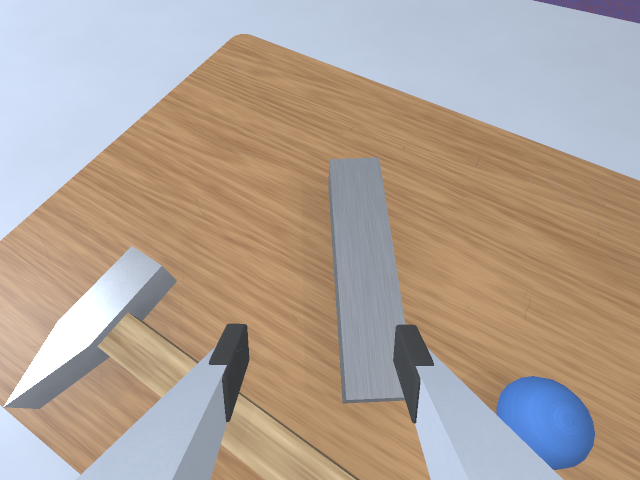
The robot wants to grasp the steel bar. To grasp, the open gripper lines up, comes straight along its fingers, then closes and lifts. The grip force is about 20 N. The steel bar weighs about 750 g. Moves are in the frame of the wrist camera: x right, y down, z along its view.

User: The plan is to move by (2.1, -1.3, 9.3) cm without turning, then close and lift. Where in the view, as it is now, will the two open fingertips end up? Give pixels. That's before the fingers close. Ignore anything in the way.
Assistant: (323, 267) and (395, 267)

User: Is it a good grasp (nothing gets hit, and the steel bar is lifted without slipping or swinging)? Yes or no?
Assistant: Yes

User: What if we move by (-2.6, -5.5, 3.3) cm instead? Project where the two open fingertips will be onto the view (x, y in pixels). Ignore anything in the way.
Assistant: (197, 165) and (303, 165)

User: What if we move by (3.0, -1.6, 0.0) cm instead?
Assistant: (358, 284) and (504, 285)
